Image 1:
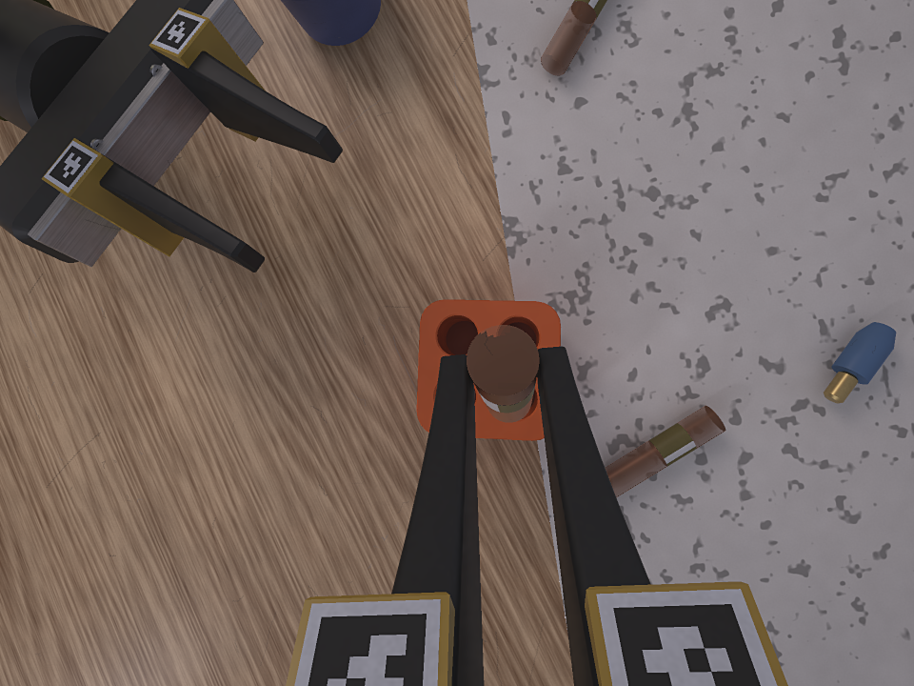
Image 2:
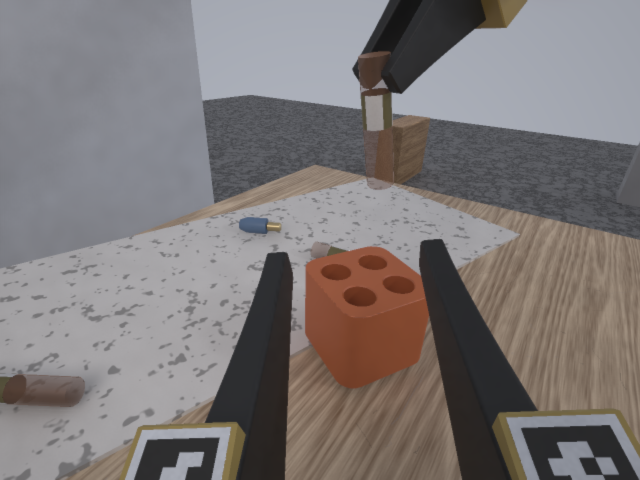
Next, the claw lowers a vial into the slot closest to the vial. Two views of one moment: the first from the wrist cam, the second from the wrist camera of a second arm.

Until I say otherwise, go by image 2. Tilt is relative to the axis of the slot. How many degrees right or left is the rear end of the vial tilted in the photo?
8.3° left.
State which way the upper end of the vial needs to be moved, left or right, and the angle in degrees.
Right, 8.3 degrees
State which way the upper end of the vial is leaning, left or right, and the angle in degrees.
Left, 8.3 degrees
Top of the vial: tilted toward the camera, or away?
Toward
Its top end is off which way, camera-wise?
Toward the camera.
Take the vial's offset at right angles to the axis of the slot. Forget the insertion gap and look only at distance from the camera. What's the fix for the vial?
Move it away from the camera.
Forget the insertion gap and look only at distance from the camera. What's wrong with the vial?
Too close to the camera.
